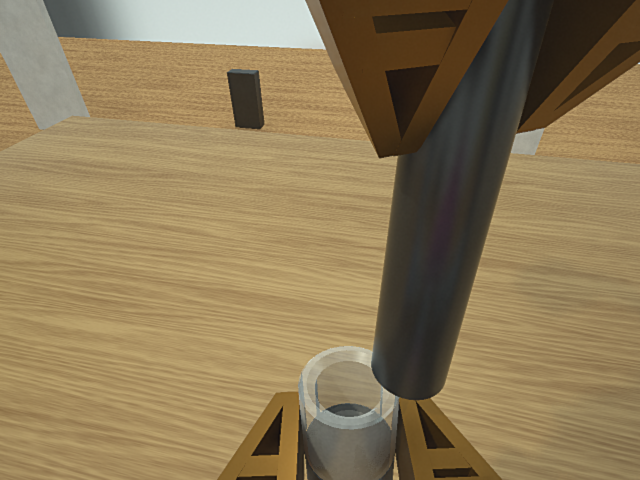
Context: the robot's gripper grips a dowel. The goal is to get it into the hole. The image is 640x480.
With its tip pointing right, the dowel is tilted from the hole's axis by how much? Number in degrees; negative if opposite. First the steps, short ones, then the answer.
Tip at [408, 367]
30 mm back along its center line: [440, 206]
If it were straight, that would be at [422, 201]
The difference has a component of 17.3 px right
At about 7.98 px/mm, that's 17.3 / 7.98 = 2.2 mm
Its rear end leans asin(2.2 / 30) = 4° that way, so its tip points left
So: -4
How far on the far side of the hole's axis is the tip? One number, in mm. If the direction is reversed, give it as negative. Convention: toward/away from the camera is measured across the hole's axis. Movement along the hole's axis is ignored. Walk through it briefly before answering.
Tip at [408, 367], hole at [348, 381]
Gap along the axis ≈ 6.7 mm
Pushed straight in, it lands at [405, 395]
Its miss has a component of 8.7 px to the near side
Scale that way ≈ 4.56 px/mm
Offset = 8.7 / 4.56 = 1.9 mm
So: -1.9
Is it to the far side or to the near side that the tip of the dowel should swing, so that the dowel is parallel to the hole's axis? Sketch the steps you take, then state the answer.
If it were straight, the dowel would be seen about 44° from end-on
It's seen about 42° from end-on
Its rear end leans 44 - 42 = 2° to the near side, so its tip points to the far side
So: Near side
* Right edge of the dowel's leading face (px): [445, 372]
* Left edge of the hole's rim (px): [314, 378]
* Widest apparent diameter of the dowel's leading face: 77 px
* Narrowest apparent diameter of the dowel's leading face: 57 px
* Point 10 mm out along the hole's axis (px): [348, 340]
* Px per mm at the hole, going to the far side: 4.4
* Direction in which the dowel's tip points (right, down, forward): [-0.03, 0.87, 0.50]
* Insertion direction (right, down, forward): [0.04, 0.89, 0.45]
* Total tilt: 5 degrees
